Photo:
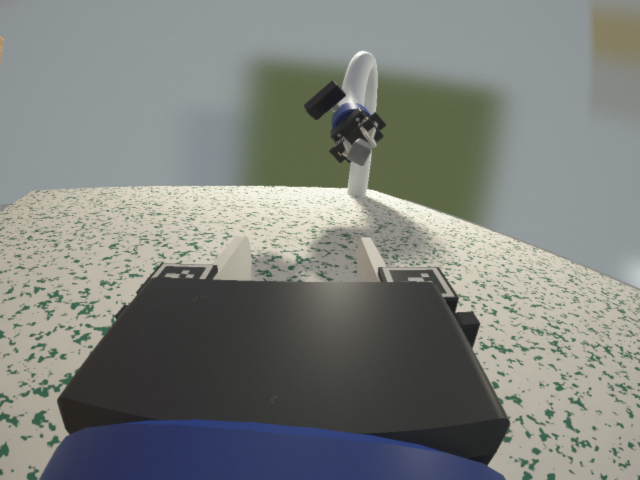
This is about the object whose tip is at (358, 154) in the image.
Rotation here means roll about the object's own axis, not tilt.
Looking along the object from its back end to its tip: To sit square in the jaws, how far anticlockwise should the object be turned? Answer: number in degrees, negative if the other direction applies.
23
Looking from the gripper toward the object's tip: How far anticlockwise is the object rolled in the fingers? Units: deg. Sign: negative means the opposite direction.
-23
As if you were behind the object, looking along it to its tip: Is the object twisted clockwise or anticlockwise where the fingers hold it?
Clockwise
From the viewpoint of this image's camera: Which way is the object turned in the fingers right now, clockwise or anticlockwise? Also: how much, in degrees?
Anticlockwise, 23 deg
